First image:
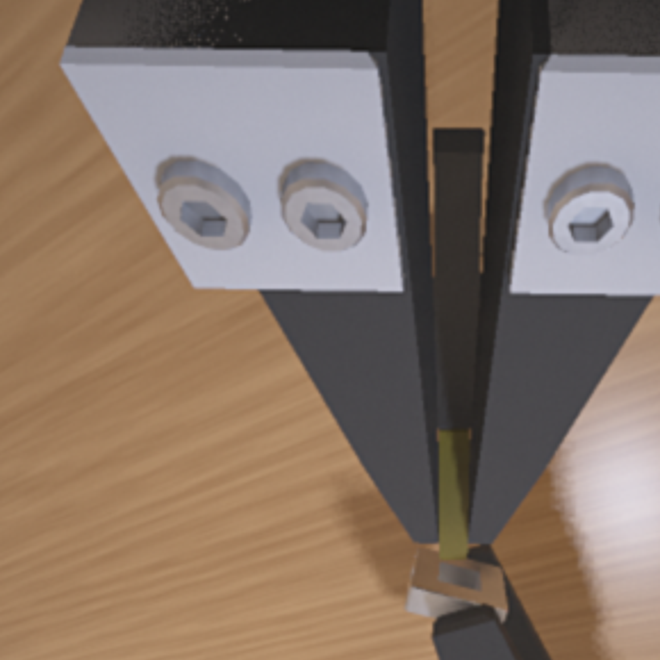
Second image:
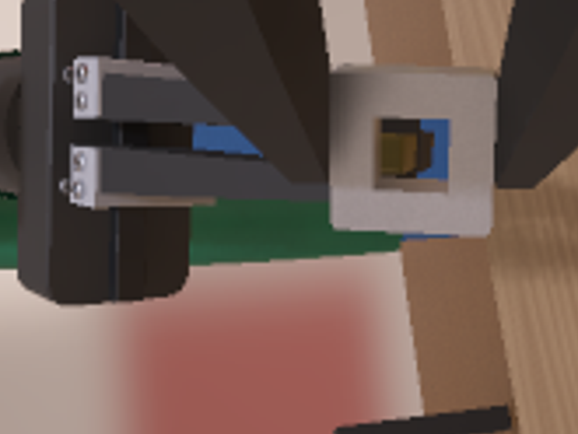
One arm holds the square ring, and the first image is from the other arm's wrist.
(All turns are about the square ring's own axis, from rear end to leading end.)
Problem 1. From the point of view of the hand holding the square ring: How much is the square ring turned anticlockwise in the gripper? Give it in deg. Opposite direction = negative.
1
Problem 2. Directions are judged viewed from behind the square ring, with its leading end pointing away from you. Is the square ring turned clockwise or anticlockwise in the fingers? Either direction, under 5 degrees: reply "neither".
neither
